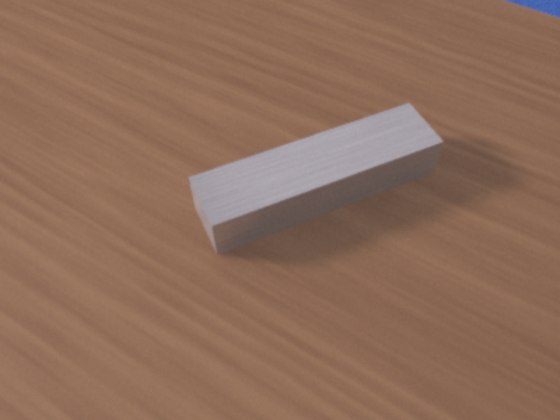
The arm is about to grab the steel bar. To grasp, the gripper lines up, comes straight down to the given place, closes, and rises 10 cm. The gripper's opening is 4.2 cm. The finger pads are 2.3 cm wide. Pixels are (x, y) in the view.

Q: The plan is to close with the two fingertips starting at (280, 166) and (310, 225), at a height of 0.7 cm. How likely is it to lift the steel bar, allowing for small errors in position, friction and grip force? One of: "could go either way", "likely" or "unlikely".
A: could go either way
